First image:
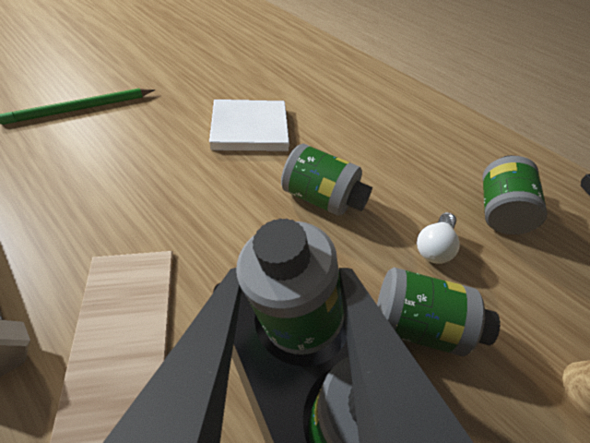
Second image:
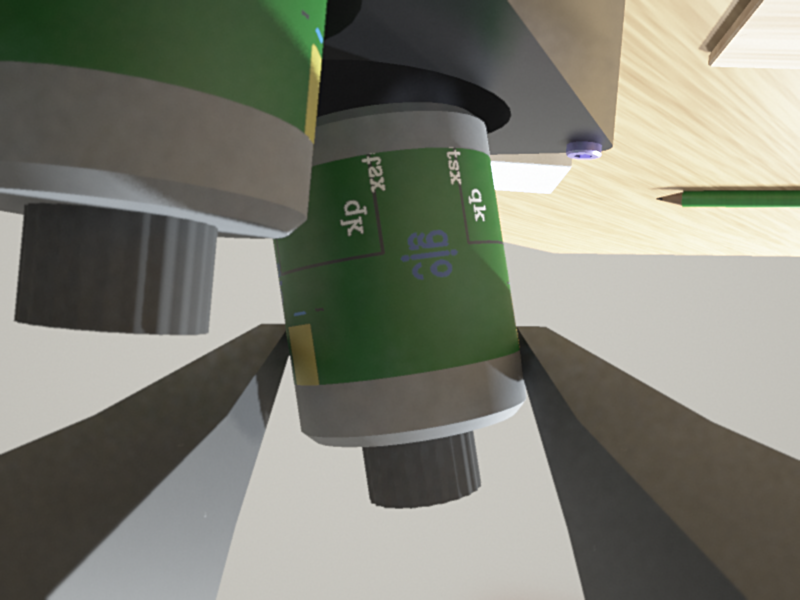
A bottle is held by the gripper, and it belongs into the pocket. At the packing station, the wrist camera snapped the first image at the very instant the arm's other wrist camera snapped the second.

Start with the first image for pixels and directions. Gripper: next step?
Swing the bottle's back end 13 degrees right and 3 degrees away from the camera, pivoting on its leading end. Then slide it straight in.
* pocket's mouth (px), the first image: (302, 317)
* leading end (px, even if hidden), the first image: (303, 315)
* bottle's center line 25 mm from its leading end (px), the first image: (295, 290)
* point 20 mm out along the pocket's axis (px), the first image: (306, 298)
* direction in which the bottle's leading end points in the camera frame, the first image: [0.16, 0.62, 0.77]
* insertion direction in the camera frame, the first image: [-0.08, 0.64, 0.77]
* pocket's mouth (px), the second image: (376, 108)
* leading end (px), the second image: (372, 136)
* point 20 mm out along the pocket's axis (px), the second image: (366, 221)
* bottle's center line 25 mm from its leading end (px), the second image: (393, 277)
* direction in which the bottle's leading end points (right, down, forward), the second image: [-0.15, -0.99, 0.02]
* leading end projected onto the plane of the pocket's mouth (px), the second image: (374, 107)
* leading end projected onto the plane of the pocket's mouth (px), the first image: (302, 319)
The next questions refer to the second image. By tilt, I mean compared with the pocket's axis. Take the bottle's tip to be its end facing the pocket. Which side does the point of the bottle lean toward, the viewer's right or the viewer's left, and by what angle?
The viewer's left, 13°
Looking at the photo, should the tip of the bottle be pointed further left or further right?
It should be pointed further right.
